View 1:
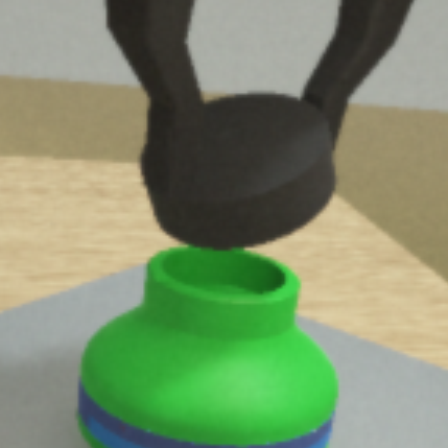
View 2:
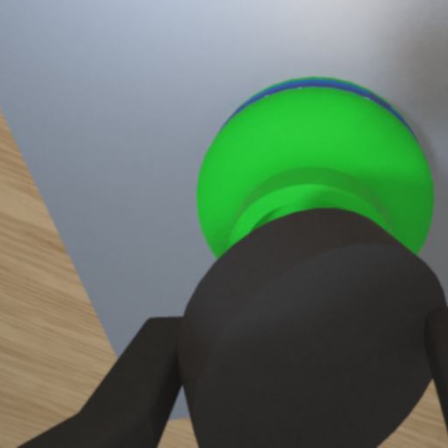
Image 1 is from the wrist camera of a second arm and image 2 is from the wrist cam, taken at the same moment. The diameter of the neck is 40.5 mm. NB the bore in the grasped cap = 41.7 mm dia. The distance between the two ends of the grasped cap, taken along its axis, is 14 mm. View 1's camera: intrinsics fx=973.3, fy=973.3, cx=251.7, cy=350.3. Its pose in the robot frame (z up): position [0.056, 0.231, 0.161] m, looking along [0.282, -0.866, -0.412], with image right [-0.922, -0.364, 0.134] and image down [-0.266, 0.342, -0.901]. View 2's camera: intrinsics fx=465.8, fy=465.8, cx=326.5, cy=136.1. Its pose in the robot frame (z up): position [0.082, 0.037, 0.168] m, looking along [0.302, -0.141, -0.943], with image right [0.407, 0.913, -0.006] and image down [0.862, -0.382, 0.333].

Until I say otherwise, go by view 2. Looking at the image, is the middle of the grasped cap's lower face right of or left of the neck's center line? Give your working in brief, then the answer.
Leading end at [302, 319], neck at [311, 263]
Gap along the axis ≈ 21.7 mm
Pushed straight on, it lands at [307, 254]
Its miss has a component of 4.6 px left
Scale that way ≈ 4.24 px/mm
Offset = 4.6 / 4.24 = 1.1 mm
Answer: Left
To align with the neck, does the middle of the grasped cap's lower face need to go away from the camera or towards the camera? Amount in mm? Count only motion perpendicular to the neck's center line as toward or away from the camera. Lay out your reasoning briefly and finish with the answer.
View 2: leading end at [302, 319], neck at [311, 263]
View 1: leading end at [244, 191], neck at [224, 270]
Let g be the gap along the axis, d the offset away from view 2's camera, and s the offset to the right in view 2
s ≈ -1.1 mm
In view 2 it looks 10.4 mm out along the axis: 0.57 g + 0.82 d + 0.01 s = 10.4
In view 1 it looks 20.1 mm out along the axis: 0.94 g + 0.26 d - 0.22 s = 20.1
Solving: g = 21.8 mm, d = -2.5 mm
Answer: Away, 2.5 mm
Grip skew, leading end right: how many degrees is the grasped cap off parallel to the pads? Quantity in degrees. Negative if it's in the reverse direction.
-27
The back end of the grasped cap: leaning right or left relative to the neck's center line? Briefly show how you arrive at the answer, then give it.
Leading end at [302, 319]
10 mm back along its center line: [325, 354]
If it were straight, that would be at [299, 360]
The difference has a component of 25.8 px right
At about 5.82 px/mm, that's 25.8 / 5.82 = 4.4 mm
Its back end leans asin(4.4 / 10) = 26° that way, so its leading end points left
Answer: Right
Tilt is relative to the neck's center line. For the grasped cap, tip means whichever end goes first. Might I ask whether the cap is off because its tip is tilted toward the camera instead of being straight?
No
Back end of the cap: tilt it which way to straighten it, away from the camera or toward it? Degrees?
Away from the camera, 4°
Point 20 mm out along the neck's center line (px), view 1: [234, 196]
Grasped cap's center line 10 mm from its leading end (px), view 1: [236, 158]
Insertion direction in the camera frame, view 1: [-0.13, 0.90, 0.41]
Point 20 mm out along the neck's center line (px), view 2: [307, 323]
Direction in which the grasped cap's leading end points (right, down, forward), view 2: [-0.44, -0.27, 0.86]
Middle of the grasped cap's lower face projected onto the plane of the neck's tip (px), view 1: [233, 273]
